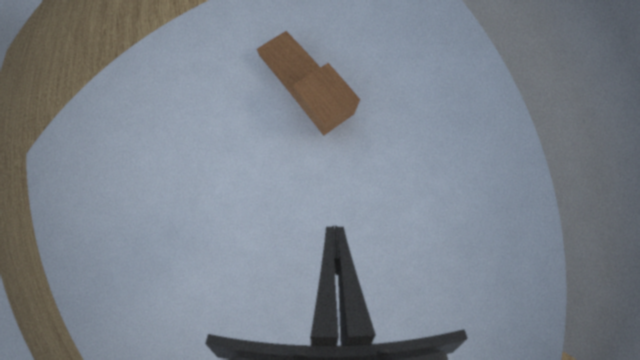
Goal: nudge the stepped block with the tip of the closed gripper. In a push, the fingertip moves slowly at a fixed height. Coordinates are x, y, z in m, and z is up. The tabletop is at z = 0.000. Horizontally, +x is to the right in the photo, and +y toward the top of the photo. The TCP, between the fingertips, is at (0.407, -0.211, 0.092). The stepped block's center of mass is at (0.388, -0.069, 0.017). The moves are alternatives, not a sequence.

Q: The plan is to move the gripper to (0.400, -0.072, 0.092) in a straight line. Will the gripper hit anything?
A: No.

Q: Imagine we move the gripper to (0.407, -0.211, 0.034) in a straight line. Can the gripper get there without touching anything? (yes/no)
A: yes

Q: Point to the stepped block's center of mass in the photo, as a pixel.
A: (311, 85)

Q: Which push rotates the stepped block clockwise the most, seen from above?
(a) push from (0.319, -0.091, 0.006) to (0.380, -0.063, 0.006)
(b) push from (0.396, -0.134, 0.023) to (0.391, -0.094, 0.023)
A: (a)

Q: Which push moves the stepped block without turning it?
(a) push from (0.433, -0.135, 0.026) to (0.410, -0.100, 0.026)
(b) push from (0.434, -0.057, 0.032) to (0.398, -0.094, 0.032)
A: (a)

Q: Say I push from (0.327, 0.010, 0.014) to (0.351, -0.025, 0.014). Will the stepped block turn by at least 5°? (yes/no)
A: no
